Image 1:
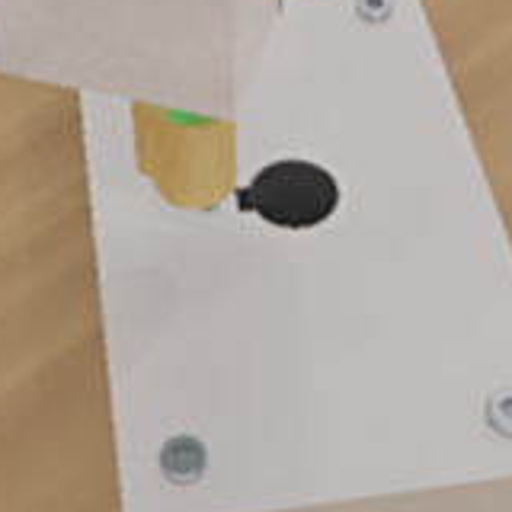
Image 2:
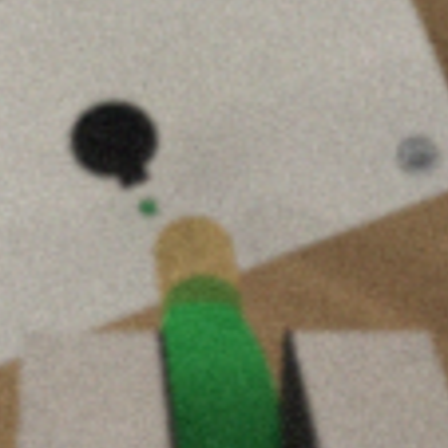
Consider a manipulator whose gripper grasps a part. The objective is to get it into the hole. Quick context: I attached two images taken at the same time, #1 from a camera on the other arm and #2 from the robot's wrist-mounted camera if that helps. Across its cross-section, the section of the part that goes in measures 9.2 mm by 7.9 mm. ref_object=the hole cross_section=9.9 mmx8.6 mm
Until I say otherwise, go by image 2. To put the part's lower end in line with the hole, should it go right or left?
left
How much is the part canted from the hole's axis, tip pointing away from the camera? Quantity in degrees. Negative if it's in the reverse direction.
0
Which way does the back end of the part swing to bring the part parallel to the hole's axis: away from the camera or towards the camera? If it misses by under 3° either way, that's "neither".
neither
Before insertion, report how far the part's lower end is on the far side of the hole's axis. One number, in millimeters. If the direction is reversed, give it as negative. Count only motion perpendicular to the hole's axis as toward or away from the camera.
8.7
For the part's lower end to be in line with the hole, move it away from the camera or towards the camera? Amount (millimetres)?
towards, 8.7 mm
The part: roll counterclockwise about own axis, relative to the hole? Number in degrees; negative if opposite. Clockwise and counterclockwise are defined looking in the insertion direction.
-25
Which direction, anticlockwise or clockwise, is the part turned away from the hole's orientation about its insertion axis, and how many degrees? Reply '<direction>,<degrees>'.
clockwise,25
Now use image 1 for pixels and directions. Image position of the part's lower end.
[194, 178]
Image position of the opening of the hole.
[293, 193]
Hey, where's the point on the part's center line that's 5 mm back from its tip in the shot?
[193, 142]
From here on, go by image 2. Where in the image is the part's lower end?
[192, 248]
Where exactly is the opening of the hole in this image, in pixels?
[113, 140]
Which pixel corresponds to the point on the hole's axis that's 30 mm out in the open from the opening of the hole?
[127, 304]
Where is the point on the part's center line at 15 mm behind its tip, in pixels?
[206, 335]
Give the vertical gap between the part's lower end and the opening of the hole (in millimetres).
8.4 mm
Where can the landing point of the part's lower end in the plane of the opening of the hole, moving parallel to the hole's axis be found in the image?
[185, 205]
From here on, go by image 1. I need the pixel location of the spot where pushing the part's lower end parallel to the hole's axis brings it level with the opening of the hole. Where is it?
[197, 234]
